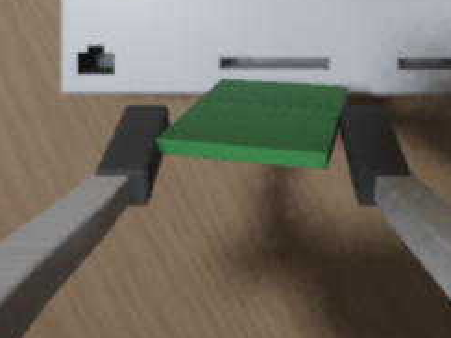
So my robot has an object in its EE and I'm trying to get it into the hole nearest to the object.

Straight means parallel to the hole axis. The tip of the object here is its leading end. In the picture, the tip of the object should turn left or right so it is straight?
left
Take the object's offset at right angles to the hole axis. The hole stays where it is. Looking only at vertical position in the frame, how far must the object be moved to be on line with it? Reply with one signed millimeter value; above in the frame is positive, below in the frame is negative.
+2.6 mm
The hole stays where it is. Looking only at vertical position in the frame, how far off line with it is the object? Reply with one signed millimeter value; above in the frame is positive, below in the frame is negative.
-2.6 mm
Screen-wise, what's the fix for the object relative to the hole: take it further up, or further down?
Take it further up on the screen.
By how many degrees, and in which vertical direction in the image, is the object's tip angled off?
7° up
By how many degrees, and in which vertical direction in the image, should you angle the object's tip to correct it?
7° down
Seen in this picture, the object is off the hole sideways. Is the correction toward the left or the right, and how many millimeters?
Toward the left, 1.7 mm
